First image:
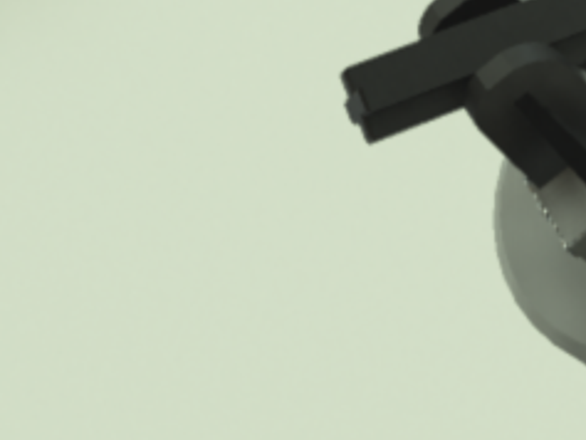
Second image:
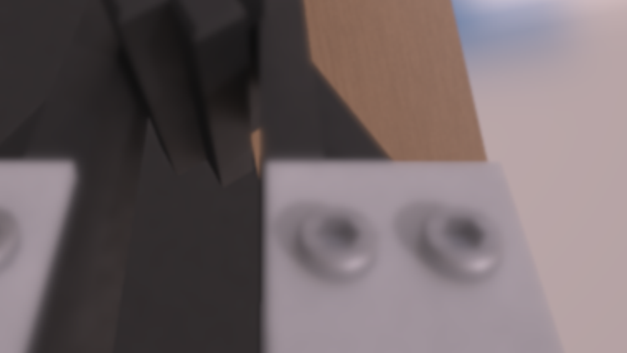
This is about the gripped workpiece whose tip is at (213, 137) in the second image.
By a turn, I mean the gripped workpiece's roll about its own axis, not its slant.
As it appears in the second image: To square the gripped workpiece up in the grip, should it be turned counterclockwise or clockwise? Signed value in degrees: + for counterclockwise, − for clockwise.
-31

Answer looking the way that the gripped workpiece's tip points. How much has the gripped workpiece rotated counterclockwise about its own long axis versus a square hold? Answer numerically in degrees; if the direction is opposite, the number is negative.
31

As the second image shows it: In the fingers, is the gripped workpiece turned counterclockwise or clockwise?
counterclockwise

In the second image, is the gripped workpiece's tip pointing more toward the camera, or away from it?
away
